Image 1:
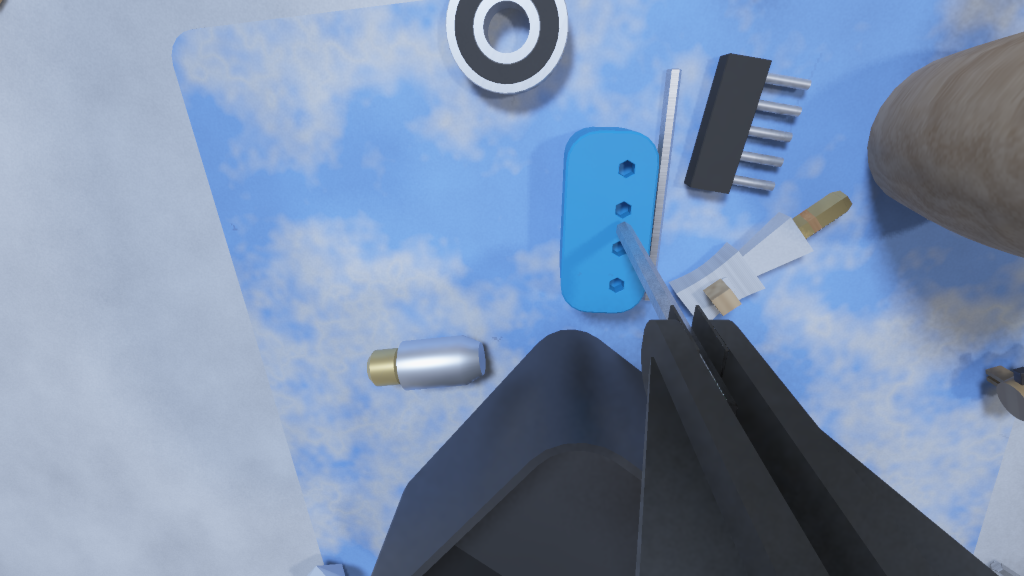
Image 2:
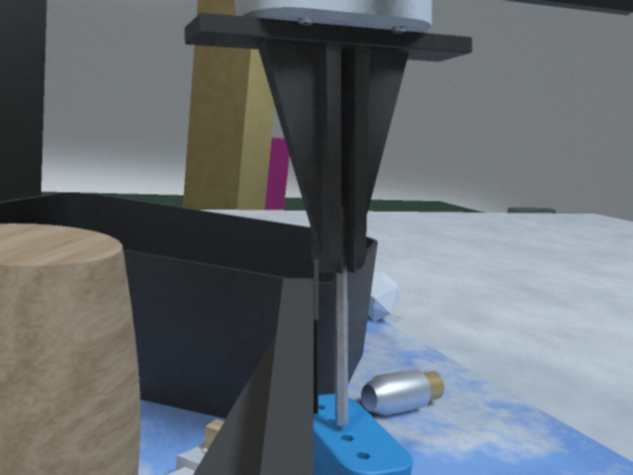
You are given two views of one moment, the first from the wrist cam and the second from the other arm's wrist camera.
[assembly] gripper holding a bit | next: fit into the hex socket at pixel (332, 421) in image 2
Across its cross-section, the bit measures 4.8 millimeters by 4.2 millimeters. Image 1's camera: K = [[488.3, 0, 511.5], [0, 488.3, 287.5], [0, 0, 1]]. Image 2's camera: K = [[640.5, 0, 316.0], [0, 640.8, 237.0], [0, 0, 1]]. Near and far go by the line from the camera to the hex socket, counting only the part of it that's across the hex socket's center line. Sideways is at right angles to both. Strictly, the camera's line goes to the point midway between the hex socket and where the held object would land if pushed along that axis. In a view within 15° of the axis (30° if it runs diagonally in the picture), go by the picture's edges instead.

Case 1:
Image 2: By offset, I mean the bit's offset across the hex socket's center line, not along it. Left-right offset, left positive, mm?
-3.4 mm
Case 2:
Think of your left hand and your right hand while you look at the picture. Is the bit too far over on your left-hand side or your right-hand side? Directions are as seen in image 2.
It's too far over on the right-hand side.
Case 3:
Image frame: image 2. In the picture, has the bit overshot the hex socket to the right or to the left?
It has overshot to the right.
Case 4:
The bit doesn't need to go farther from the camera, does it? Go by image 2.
Yes, it does.
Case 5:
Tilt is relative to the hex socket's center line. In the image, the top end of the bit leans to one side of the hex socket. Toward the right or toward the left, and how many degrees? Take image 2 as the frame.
Toward the left, 8°
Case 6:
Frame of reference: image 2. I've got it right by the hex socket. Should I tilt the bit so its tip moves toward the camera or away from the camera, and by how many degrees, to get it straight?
Tip away from the camera, 5°
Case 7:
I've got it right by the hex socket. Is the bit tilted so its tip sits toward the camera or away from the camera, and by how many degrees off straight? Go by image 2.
Tip toward the camera, 5°
